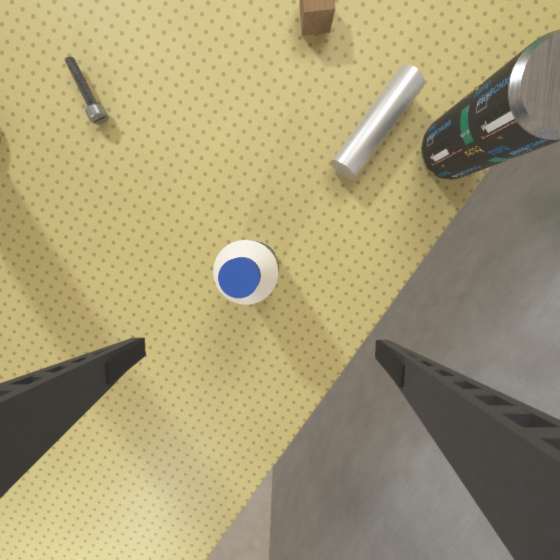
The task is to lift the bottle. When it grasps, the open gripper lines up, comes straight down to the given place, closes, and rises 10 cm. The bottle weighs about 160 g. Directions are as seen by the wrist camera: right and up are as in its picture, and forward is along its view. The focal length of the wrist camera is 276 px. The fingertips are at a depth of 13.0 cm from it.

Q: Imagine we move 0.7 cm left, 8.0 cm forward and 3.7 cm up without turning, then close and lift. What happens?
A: It's held firmly, and lifts cleanly.

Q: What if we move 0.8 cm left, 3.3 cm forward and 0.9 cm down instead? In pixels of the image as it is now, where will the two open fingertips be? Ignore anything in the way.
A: (158, 347) and (341, 349)

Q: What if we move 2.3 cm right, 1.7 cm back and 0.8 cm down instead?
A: (181, 377) and (446, 380)

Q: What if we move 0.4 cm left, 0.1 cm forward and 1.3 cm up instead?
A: (138, 318) and (366, 320)

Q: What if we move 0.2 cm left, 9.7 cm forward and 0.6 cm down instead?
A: (201, 324) and (332, 326)

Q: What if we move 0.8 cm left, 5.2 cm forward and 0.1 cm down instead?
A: (172, 329) and (336, 330)

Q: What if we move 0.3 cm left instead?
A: (139, 346) and (368, 348)
